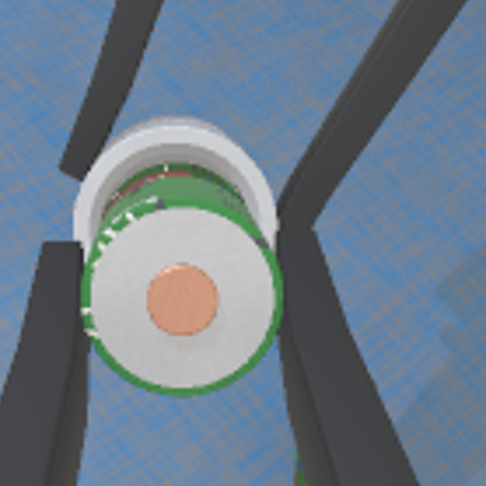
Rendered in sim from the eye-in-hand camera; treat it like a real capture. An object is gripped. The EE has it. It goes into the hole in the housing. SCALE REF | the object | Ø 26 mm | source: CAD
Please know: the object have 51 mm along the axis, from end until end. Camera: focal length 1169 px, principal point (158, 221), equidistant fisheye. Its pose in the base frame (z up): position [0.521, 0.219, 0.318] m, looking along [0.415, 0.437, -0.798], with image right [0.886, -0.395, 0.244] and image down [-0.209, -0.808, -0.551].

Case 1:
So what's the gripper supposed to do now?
It's lined up and straight, so push it straight in.

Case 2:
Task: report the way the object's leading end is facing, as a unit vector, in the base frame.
[0.44, 0.55, -0.71]

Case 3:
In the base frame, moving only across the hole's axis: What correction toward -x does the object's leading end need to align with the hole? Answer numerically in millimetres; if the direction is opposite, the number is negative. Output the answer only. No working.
0.0

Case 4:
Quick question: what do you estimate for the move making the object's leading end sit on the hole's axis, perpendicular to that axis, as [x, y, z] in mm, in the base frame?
[0.0, 0.2, 0.2]

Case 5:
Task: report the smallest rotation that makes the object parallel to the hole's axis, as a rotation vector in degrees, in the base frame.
[0, 0, 0]

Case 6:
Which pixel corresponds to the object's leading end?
(176, 238)

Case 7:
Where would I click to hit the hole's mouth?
(175, 228)

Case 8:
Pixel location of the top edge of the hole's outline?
(175, 154)

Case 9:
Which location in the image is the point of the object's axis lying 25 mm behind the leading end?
(178, 264)

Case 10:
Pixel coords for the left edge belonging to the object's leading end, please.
(99, 238)

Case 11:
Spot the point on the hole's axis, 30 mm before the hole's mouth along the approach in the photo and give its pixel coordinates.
(178, 257)

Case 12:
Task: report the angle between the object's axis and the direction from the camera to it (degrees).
8.9

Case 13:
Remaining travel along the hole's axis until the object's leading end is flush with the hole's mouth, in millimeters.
Can't tell exactly from nearly end-on: roughly 0 to 13 mm. A look from the side would settle it.

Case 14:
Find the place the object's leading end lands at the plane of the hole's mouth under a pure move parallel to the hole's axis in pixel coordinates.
(175, 230)

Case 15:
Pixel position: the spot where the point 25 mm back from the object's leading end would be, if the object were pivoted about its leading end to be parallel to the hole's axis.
(178, 264)
